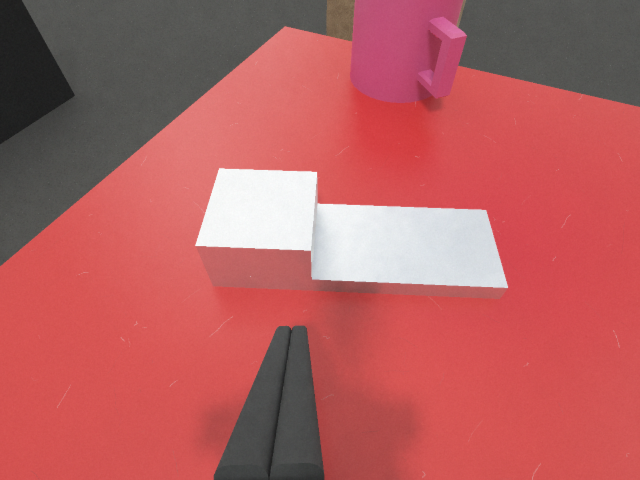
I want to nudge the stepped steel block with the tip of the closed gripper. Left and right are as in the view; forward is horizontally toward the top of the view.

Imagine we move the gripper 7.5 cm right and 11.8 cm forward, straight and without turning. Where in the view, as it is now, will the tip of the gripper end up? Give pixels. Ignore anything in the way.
(426, 151)

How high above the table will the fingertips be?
3.3 cm

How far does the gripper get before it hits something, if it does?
All the way
